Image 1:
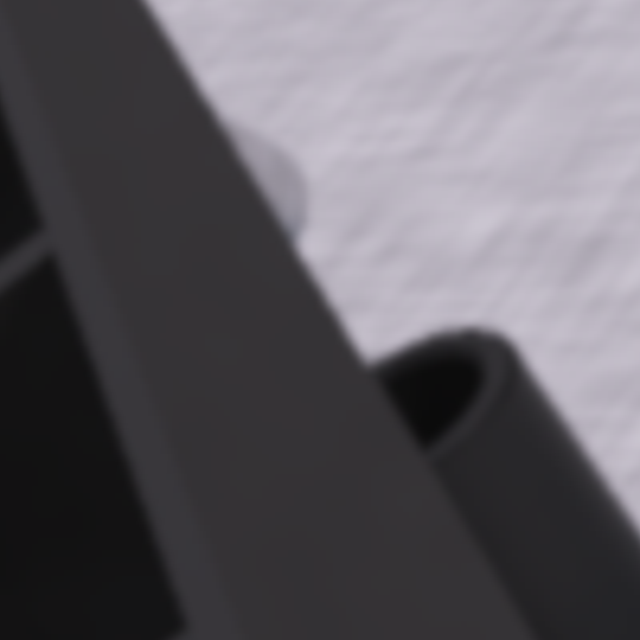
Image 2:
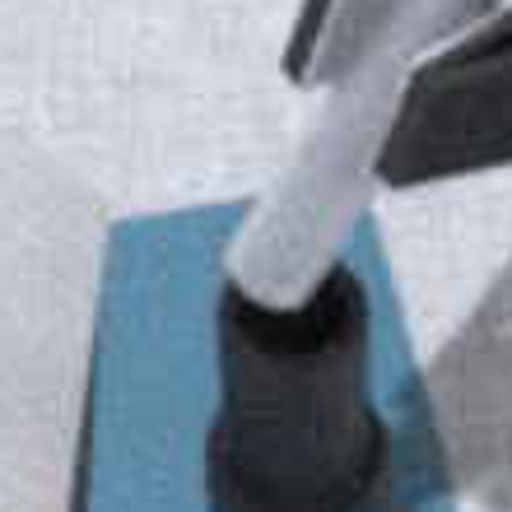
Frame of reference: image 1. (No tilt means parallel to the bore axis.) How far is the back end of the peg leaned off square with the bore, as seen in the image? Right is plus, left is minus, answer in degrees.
-17°

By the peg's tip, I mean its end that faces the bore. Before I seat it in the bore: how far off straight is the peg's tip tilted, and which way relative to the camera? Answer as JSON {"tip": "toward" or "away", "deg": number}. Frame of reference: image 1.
{"tip": "away", "deg": 26}

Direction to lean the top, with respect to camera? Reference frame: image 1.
Away from the camera.

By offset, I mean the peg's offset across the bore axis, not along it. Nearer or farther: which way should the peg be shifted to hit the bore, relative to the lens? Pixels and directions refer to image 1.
Nearer

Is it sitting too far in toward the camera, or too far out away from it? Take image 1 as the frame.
Too far out away from it

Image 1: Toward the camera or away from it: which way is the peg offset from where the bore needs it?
Away
